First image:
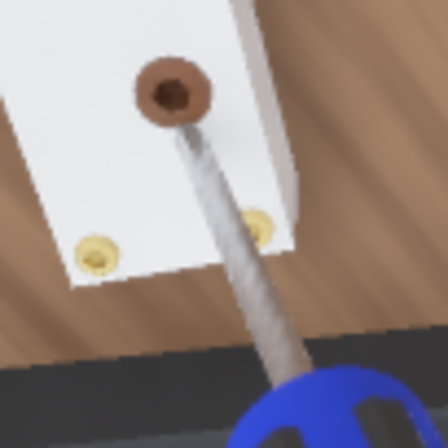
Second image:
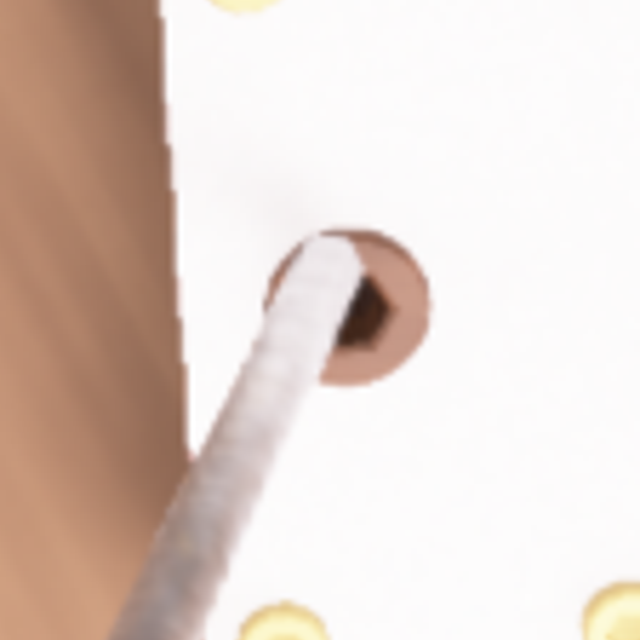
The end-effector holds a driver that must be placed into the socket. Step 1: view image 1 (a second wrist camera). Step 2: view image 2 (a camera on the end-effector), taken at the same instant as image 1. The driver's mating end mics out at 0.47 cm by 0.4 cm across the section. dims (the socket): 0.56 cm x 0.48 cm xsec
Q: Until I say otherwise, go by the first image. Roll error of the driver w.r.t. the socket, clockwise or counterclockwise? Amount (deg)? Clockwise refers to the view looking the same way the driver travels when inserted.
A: 7° clockwise
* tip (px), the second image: x=329, y=262
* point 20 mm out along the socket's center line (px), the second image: x=375, y=424
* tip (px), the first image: x=188, y=135

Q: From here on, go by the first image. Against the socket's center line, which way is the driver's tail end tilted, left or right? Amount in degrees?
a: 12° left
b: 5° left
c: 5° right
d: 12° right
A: d

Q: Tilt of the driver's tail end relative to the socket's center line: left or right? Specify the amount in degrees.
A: 12° right
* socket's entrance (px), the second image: x=349, y=314
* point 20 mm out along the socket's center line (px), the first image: x=158, y=168
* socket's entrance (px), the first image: x=172, y=97
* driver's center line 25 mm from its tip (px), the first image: x=219, y=207
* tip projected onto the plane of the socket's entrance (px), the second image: x=325, y=247

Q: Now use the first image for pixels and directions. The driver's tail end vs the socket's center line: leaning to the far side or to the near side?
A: near side
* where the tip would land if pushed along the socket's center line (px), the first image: x=190, y=125
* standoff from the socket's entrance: 3 mm

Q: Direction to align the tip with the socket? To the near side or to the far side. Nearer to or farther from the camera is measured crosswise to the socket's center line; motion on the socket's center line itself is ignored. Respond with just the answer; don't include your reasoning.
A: near side

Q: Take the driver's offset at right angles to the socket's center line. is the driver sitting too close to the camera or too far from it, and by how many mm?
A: too far from the camera, 4 mm
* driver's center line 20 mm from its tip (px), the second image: x=267, y=395
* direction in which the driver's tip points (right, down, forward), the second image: [0.39, -0.48, 0.79]
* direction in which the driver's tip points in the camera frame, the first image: [-0.32, -0.44, 0.84]
